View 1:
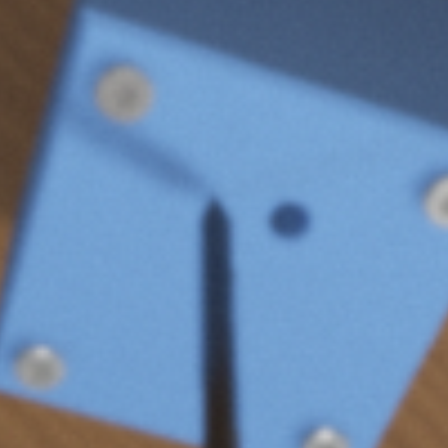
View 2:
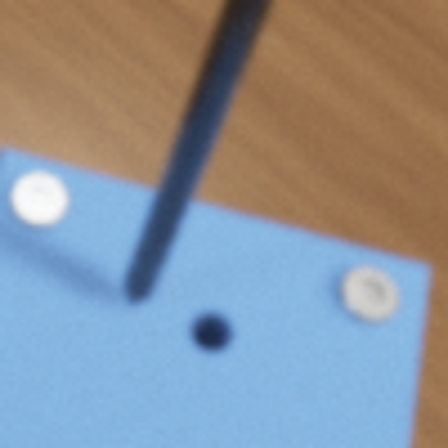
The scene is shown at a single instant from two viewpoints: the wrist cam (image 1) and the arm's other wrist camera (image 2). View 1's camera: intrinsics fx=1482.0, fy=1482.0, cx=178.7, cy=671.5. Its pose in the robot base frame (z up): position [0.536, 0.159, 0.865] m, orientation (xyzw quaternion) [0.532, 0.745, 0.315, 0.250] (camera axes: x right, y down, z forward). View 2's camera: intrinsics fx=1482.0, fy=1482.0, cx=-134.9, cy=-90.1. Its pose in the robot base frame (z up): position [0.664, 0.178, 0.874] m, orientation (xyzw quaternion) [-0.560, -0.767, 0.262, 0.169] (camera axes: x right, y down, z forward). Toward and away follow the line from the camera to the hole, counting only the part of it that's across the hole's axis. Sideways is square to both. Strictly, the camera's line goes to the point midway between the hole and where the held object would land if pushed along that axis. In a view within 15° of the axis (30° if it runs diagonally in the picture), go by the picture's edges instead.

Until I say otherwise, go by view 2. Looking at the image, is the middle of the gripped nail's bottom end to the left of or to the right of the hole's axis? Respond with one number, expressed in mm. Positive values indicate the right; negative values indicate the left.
-7.6

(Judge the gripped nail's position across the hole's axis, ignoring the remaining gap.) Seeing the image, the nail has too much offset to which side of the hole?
The left

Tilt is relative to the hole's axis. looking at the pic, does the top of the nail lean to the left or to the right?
right

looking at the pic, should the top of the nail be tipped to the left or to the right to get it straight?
left
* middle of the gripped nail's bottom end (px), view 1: (214, 197)
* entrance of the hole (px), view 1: (288, 222)
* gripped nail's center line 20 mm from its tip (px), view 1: (217, 317)
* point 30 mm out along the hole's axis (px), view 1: (293, 414)
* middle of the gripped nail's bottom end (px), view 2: (131, 304)
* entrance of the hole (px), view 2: (210, 330)
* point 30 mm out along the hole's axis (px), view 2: (268, 192)
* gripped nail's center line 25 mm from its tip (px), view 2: (175, 189)
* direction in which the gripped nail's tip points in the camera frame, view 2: [0.00, 0.59, 0.81]
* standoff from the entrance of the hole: 0.2 mm
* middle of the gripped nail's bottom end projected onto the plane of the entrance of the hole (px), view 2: (131, 304)
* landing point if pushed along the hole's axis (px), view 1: (214, 196)

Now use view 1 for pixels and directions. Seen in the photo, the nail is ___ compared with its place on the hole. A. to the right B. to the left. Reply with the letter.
B
